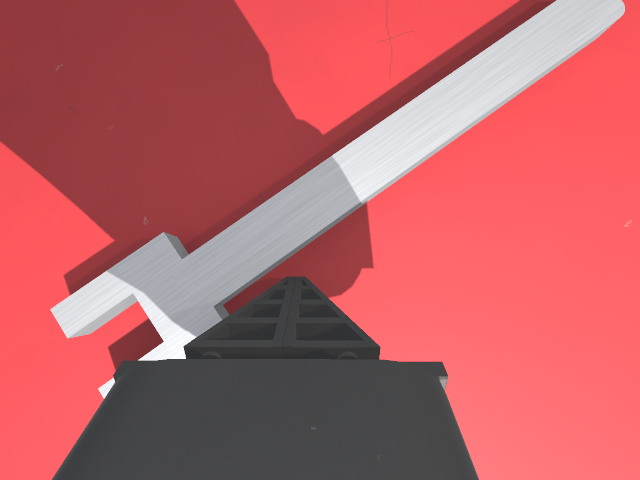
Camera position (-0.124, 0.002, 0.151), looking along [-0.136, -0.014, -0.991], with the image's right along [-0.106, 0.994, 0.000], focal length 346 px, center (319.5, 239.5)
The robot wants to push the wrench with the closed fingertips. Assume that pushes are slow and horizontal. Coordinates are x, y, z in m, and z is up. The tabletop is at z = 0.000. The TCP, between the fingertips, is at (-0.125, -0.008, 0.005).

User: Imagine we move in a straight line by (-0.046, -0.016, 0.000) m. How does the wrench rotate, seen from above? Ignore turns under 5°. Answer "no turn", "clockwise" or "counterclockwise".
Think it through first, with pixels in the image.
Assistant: The push goes from (296, 282) to (272, 173).
In the image, it goes mostly up.
The center of mass is at (342, 185).
The push's line passes left of the center of mass.
Pushing up, left of the center of mass, turns it clockwise.
Answer: clockwise

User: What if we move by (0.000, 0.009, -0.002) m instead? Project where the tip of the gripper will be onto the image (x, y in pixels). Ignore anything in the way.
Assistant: (317, 284)
